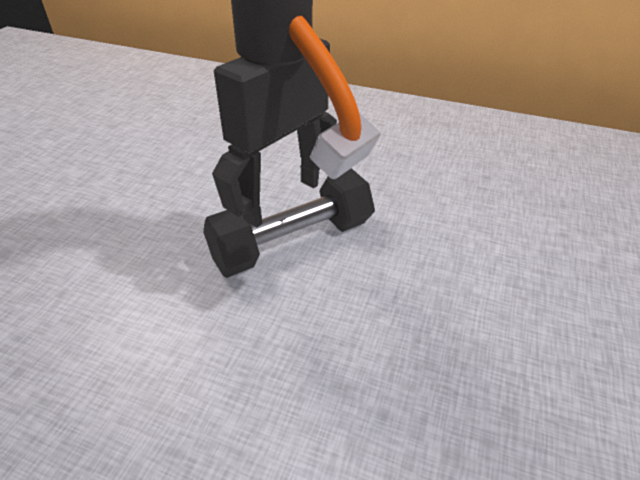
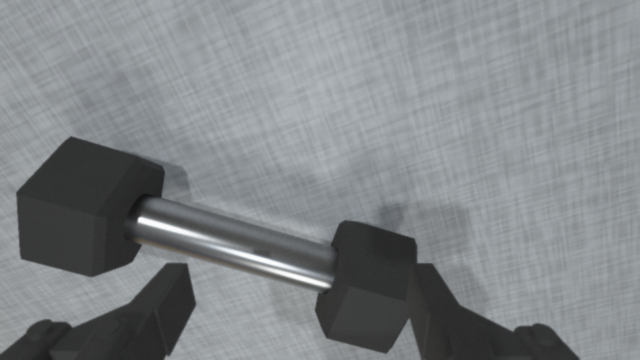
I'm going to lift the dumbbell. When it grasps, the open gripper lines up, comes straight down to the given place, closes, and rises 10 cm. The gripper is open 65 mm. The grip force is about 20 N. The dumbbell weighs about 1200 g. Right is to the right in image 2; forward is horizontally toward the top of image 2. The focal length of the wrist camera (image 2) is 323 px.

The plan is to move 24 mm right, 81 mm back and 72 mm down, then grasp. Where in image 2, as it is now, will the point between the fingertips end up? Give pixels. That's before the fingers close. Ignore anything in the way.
(352, 310)

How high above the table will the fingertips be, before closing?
15 mm

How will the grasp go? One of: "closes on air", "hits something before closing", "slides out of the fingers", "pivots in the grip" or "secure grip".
slides out of the fingers

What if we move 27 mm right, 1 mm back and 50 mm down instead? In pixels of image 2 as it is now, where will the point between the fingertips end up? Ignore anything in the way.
(370, 210)

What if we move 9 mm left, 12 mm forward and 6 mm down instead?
(269, 238)

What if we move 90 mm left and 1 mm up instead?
(4, 281)

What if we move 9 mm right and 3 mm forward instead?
(329, 278)

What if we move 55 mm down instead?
(309, 201)

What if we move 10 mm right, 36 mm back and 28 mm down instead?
(329, 307)

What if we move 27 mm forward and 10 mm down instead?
(299, 188)
